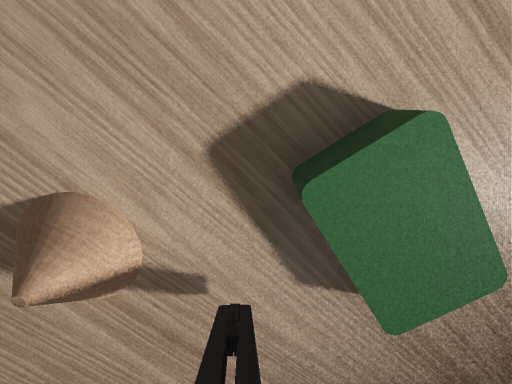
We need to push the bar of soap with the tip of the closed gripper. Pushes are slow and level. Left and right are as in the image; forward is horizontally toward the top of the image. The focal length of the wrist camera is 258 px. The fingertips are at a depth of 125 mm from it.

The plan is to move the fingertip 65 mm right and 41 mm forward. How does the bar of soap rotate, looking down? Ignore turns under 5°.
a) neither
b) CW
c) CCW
a

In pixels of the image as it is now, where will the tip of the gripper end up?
(382, 235)

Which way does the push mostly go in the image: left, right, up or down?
right

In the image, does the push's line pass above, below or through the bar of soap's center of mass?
Through it
